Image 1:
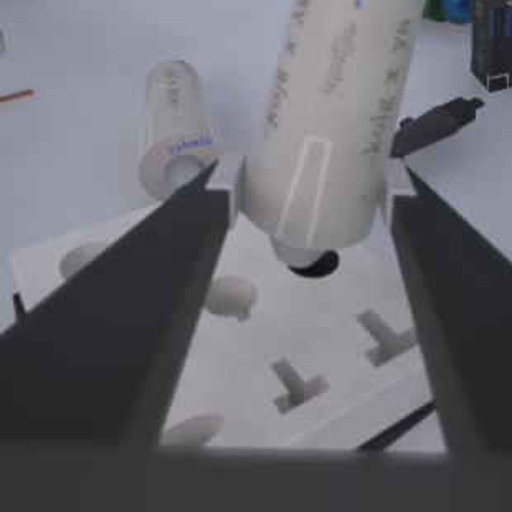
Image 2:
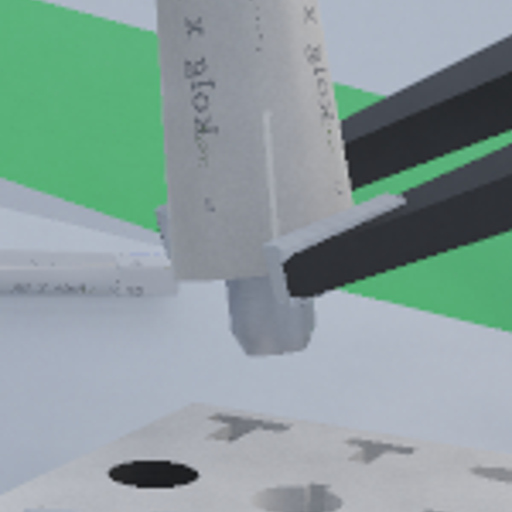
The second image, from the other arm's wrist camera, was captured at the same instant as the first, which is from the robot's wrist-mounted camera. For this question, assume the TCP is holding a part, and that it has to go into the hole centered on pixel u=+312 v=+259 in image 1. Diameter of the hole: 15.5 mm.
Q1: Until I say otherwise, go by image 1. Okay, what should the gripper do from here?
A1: Tilt the part's back end 11° to the left and 4° toward the viewer, pivoting on its leading end. Move the part 5 mm to the right and 21 mm away from the viewer. Then guide it straight in.
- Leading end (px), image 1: (295, 253)
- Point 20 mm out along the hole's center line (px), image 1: (314, 203)
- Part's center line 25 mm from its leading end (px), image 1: (317, 166)
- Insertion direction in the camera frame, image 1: [-0.04, 0.87, 0.50]
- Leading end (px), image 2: (276, 351)
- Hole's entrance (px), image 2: (153, 474)
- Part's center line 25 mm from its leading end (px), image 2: (259, 203)
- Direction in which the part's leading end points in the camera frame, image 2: [0.12, 0.98, 0.13]
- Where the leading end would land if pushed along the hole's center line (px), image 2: (272, 466)
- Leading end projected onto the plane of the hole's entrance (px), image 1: (293, 313)

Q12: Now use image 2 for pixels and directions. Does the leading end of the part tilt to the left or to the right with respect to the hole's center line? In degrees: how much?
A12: 8° right

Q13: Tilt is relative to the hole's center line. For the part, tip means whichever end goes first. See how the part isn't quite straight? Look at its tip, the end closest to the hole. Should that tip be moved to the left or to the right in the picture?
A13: Left
